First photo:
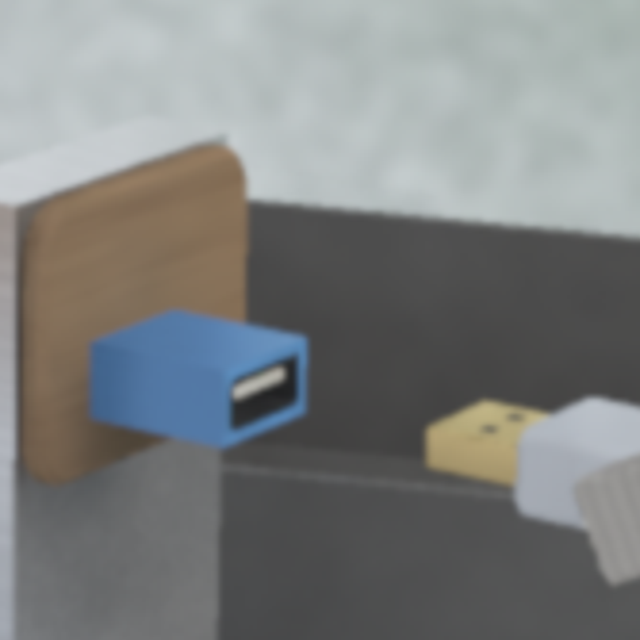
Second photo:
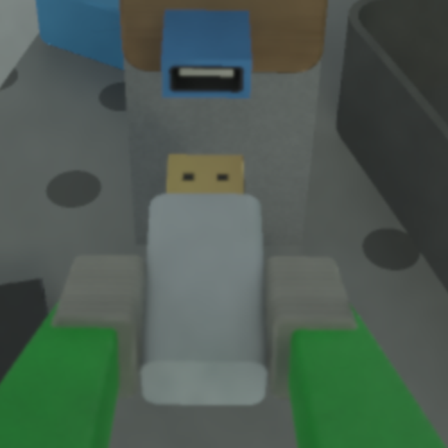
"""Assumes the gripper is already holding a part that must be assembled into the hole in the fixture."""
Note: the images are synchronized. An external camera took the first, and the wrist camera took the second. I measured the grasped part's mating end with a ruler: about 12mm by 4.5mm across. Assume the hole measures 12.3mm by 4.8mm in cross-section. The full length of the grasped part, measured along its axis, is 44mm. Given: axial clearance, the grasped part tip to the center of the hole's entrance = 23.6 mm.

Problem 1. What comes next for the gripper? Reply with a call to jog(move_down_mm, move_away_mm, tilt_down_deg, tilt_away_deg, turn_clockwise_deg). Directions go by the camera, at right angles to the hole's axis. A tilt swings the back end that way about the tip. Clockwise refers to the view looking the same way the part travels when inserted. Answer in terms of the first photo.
jog(0.0, 0.1, 0, 0, 0)
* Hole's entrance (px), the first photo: (265, 392)
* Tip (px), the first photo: (455, 433)
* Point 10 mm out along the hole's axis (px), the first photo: (345, 409)
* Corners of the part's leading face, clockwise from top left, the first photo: (426, 426), (485, 400), (483, 440), (424, 467)
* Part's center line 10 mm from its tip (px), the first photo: (537, 451)
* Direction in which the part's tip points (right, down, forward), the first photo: [-0.90, -0.21, 0.38]
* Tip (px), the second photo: (205, 164)
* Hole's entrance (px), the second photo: (206, 79)
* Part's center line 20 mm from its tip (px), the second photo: (205, 253)
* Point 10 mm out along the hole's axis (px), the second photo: (206, 112)
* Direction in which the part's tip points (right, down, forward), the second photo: [0.02, -0.75, 0.66]
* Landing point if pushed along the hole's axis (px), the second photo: (206, 79)
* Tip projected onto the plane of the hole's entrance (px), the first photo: (264, 392)
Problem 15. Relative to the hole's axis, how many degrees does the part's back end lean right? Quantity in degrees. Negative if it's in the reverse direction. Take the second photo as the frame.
0
